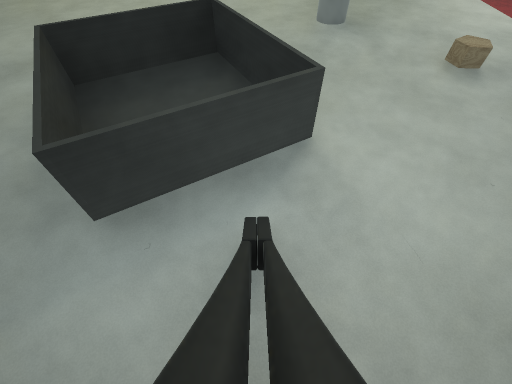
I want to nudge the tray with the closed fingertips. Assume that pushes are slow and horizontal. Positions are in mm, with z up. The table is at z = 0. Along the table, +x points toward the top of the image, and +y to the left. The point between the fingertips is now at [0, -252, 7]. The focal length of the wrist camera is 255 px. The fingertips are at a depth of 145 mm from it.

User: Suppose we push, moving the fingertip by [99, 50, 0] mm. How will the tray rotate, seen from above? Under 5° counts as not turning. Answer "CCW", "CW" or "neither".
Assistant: neither

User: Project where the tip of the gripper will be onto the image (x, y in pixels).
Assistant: [196, 125]

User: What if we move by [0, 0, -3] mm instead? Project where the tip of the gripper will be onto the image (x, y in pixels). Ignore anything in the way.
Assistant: [257, 232]

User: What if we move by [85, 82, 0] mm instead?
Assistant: [152, 136]

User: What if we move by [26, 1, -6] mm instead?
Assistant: [256, 200]

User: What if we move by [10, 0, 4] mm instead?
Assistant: [256, 211]
